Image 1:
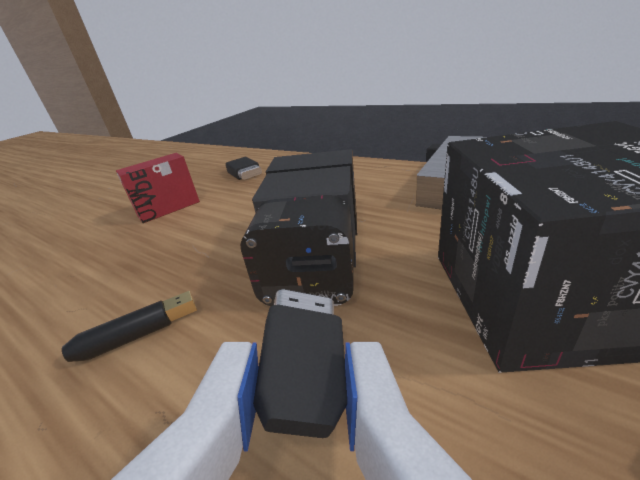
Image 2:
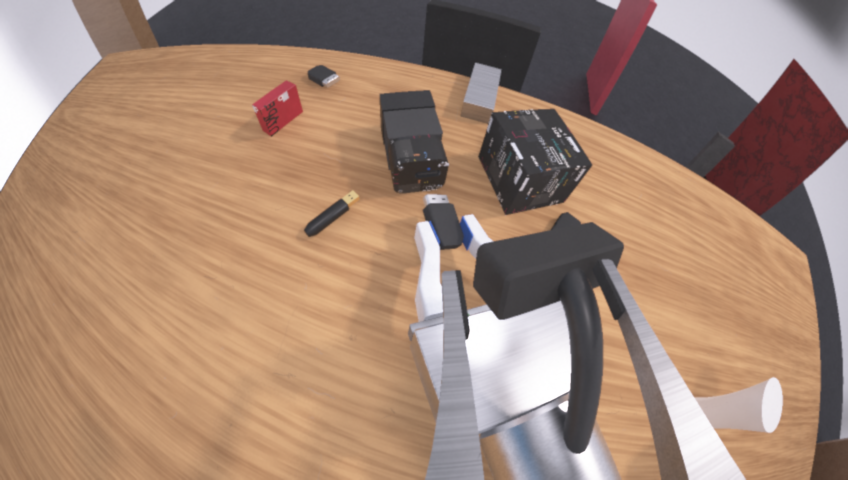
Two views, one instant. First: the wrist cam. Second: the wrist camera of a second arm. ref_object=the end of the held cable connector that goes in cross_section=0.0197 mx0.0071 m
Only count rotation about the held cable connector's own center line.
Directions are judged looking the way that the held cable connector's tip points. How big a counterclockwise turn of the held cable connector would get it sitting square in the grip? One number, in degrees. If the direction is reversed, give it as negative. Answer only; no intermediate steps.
16

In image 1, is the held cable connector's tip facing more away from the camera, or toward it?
away

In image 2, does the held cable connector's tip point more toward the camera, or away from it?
away

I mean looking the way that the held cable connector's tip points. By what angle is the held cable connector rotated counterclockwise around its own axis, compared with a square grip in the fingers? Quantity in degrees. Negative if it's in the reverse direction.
-16
